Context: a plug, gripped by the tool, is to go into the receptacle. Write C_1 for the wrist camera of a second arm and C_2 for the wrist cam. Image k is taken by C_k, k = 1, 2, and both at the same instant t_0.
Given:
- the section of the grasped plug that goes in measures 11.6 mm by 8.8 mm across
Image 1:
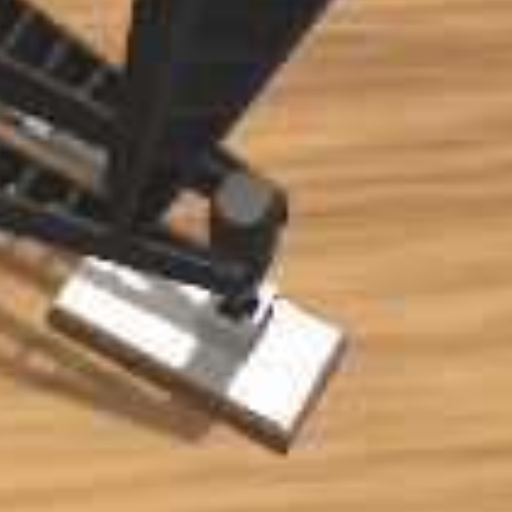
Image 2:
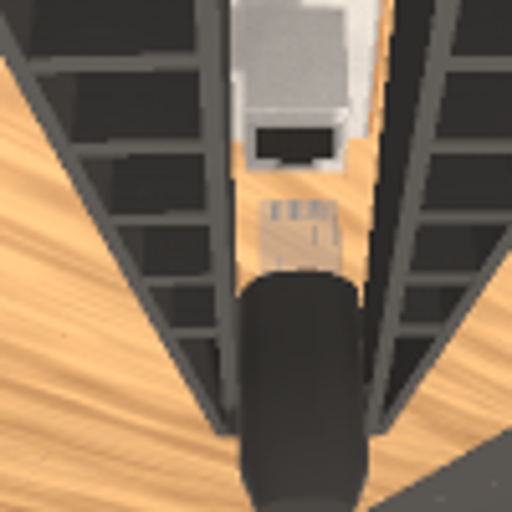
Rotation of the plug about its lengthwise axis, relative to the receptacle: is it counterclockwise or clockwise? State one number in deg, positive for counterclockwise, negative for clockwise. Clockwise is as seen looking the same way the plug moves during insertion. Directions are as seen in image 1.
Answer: 0.0
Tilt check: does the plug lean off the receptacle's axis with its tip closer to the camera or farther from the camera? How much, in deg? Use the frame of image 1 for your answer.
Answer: 0.0°
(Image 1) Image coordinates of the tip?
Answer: (239, 280)
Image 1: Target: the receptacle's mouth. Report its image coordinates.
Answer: (238, 299)
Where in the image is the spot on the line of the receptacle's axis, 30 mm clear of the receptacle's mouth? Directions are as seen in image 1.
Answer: (241, 254)
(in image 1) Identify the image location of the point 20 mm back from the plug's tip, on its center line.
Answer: (241, 249)
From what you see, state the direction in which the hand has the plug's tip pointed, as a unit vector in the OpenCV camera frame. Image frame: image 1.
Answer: [0.09, 0.42, 0.90]
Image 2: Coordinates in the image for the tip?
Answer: (297, 212)
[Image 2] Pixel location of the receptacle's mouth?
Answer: (295, 142)
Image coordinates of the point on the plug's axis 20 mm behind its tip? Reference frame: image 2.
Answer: (300, 327)
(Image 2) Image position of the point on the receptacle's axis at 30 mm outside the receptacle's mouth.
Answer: (299, 307)
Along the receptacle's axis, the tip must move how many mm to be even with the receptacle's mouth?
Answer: 13.3 mm
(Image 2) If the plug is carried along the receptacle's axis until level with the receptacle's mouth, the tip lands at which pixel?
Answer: (295, 143)
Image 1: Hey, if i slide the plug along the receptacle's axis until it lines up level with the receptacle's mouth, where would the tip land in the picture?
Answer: (238, 299)
